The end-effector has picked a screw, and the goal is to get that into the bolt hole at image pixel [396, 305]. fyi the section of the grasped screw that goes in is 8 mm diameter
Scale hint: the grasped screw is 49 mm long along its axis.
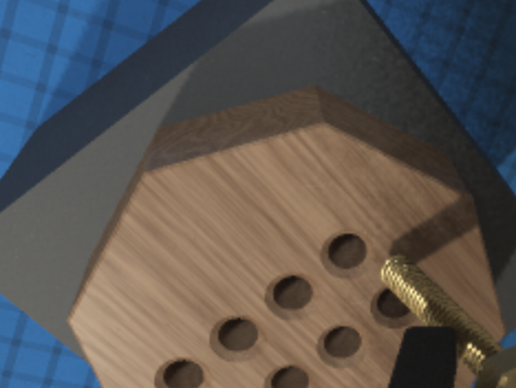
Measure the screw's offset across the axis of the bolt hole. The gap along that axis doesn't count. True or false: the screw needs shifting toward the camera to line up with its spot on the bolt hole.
False
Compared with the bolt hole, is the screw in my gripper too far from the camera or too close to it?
It's too close to the camera.
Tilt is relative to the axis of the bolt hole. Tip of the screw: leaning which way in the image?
Left
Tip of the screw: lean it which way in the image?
Right
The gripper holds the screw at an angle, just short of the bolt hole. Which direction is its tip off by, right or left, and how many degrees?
Left, 18 degrees
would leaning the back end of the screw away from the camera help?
no
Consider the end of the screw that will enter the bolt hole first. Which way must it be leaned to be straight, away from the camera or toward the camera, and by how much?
Away from the camera, 12°
